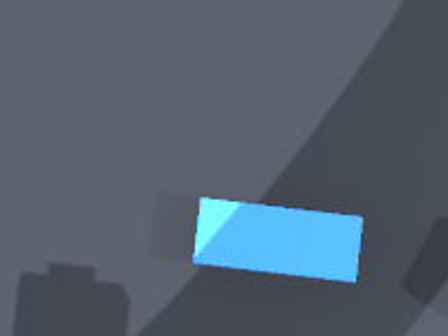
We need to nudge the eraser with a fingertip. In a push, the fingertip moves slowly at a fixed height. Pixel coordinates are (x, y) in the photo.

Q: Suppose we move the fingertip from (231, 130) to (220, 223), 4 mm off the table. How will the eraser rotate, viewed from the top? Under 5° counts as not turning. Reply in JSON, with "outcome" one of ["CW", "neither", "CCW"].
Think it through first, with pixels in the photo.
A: In the photo, it goes mostly down.
The center of mass is at (277, 240).
The push's line passes left of the center of mass.
Pushing down, left of the center of mass, turns it counterclockwise.
Answer: {"outcome": "CCW"}
